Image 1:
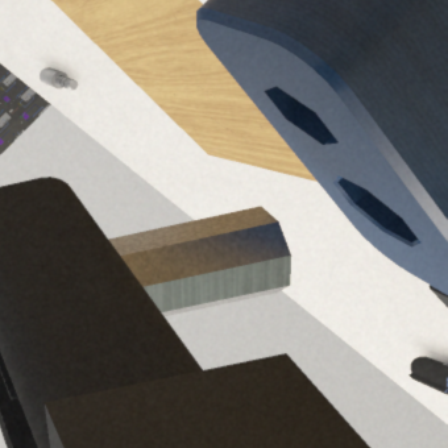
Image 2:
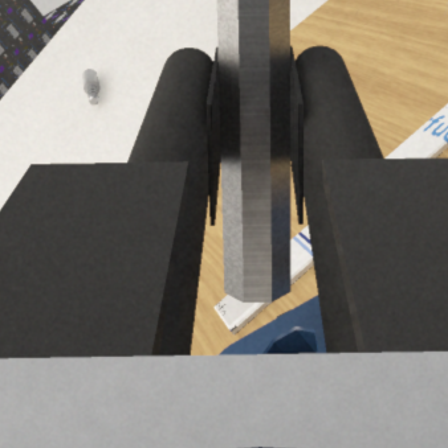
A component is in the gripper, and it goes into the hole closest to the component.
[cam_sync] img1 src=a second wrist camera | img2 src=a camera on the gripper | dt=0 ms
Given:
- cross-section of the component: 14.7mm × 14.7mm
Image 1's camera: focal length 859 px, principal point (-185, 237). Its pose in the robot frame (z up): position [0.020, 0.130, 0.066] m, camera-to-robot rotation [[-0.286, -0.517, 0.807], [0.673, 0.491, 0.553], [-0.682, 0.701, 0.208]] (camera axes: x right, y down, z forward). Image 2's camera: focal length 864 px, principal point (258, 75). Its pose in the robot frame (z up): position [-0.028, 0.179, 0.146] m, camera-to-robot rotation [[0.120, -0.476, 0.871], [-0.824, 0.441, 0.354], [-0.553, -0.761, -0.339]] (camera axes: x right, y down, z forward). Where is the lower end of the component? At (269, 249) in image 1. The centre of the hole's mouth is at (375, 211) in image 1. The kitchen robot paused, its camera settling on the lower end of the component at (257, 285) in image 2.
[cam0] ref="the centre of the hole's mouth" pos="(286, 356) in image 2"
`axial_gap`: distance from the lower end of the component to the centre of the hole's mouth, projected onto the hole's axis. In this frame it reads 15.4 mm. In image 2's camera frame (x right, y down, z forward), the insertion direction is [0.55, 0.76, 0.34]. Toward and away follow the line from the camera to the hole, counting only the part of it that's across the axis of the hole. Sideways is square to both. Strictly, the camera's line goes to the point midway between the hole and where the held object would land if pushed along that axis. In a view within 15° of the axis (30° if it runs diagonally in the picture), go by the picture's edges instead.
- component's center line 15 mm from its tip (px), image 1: (183, 267)

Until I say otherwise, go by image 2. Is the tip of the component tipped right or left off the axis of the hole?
left

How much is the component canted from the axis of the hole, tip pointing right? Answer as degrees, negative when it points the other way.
-33
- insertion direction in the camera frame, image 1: [0.68, -0.70, -0.21]

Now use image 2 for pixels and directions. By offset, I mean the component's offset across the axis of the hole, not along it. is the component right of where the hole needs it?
yes

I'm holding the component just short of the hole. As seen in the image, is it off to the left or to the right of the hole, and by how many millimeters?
To the right, 5 mm
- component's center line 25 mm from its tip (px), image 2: (256, 182)
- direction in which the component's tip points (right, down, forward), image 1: [0.97, -0.22, -0.07]
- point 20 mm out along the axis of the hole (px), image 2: (236, 295)
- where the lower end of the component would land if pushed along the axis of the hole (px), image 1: (339, 187)

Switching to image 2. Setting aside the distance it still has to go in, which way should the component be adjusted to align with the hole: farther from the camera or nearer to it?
Nearer
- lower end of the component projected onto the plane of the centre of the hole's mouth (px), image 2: (294, 330)
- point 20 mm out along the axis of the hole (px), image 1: (280, 293)

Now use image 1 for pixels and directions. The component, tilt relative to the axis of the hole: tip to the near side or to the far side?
far side
